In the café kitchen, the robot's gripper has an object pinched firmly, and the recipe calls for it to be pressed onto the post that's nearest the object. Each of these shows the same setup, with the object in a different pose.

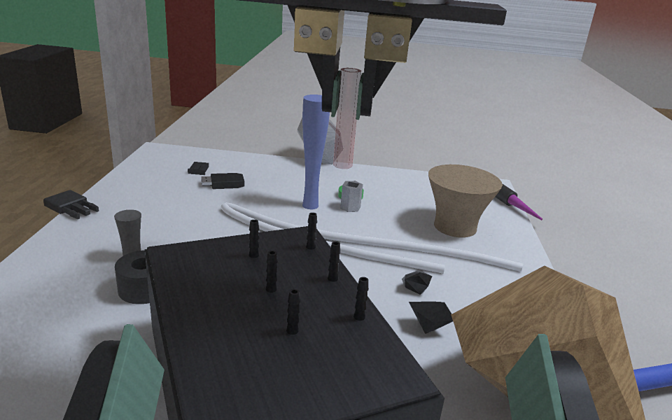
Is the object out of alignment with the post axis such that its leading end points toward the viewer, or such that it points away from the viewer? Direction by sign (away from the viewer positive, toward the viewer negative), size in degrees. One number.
0
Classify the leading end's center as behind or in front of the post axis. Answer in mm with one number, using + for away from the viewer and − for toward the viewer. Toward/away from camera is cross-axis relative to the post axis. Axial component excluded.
0.0

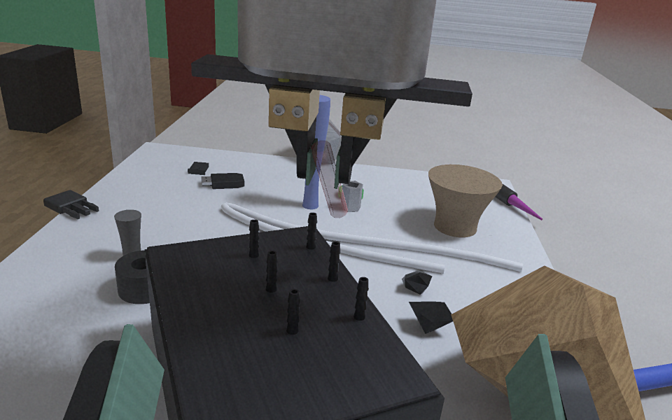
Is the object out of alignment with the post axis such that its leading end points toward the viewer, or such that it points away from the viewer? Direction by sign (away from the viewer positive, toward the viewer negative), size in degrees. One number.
23
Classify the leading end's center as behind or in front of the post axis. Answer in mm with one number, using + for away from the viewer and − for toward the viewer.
6.9

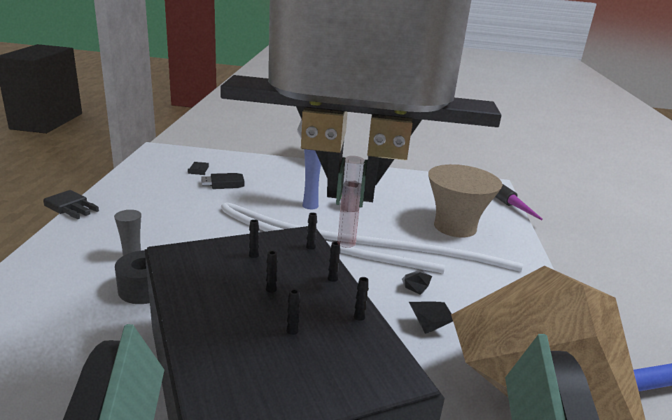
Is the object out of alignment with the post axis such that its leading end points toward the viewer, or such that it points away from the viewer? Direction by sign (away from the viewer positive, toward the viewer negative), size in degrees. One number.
0
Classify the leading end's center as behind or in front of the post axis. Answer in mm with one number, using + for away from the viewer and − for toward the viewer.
-4.9

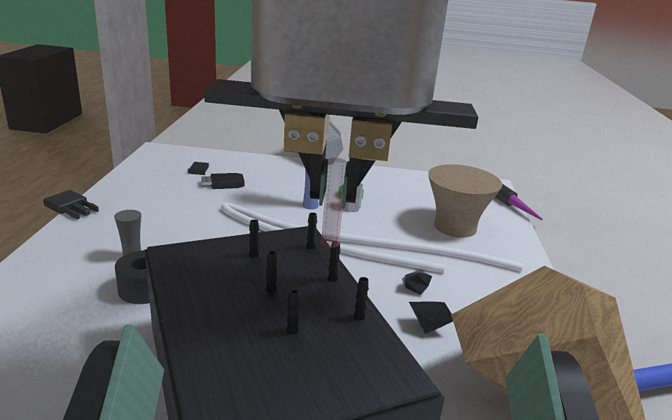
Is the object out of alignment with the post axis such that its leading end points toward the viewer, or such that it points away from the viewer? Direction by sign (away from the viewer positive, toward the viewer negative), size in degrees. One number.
0
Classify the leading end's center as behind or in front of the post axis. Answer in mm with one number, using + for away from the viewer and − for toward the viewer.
-0.6

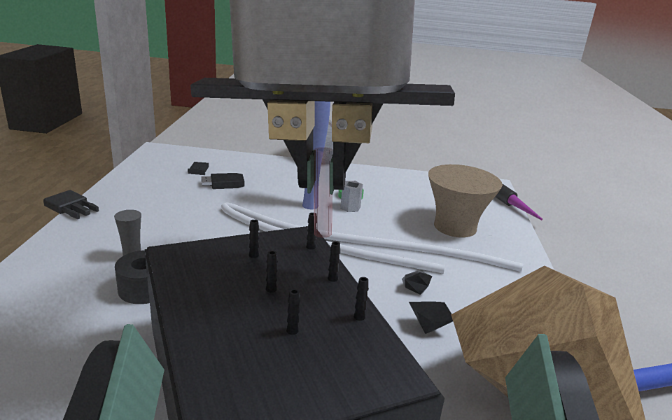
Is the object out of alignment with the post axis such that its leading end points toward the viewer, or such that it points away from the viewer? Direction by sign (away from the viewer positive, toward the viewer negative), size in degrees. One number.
-4
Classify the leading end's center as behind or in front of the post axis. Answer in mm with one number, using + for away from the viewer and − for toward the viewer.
4.5
